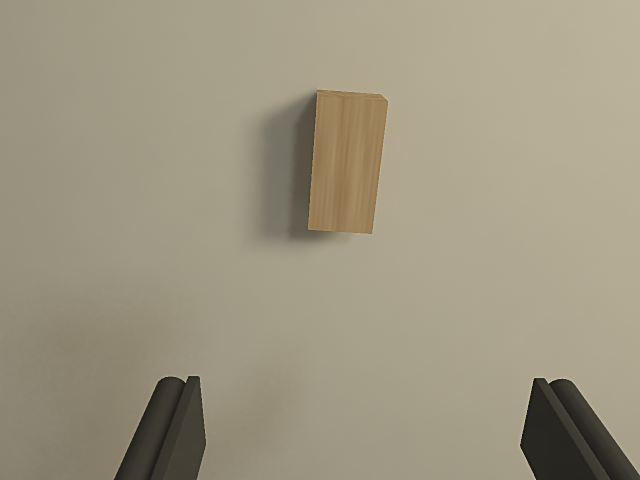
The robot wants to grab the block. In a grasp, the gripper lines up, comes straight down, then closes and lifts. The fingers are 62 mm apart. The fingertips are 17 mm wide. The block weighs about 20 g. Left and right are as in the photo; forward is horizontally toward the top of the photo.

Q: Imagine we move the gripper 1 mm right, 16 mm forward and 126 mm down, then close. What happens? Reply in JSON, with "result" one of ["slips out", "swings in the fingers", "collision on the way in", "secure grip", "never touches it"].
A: {"result": "secure grip"}

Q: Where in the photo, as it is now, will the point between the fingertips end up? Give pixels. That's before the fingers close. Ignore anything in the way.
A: (343, 166)

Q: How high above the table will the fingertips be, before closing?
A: 18 mm
